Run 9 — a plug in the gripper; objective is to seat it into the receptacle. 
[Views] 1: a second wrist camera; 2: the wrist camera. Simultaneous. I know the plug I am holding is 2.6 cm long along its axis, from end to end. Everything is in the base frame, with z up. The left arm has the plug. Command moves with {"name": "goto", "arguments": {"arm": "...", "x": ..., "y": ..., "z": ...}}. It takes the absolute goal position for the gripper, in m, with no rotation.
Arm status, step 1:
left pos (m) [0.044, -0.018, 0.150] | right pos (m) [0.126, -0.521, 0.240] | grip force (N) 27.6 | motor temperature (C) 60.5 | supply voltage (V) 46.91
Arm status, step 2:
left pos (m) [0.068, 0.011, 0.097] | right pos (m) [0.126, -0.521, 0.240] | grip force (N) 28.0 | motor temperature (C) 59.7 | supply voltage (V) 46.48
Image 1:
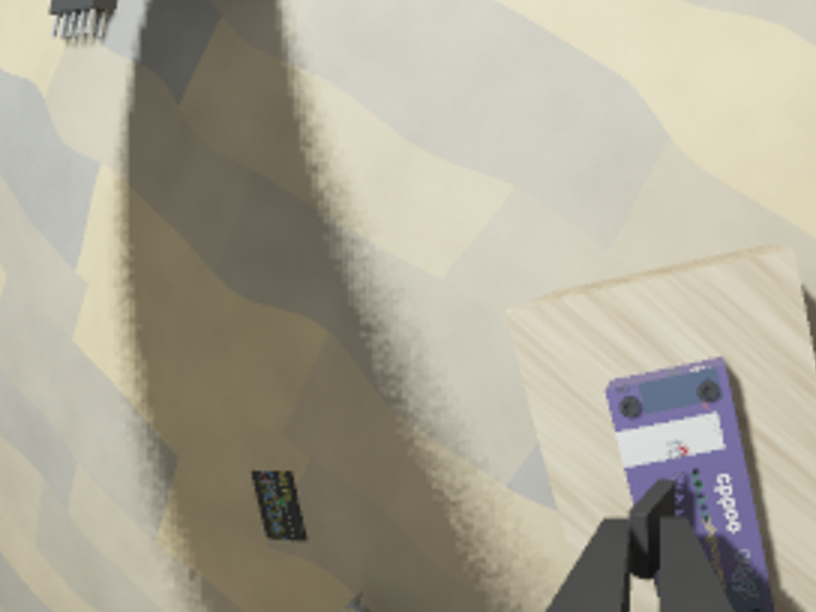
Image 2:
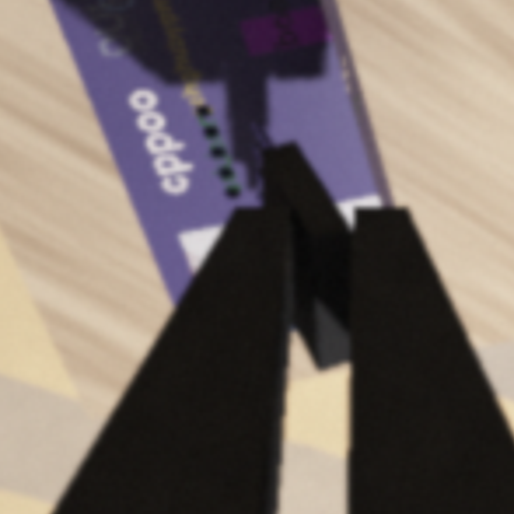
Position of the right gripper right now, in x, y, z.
[0.126, -0.521, 0.240]
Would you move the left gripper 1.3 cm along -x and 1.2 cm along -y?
{"name": "goto", "arguments": {"arm": "left", "x": 0.055, "y": -0.001, "z": 0.097}}
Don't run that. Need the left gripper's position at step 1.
[0.044, -0.018, 0.150]
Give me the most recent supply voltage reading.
46.48 V
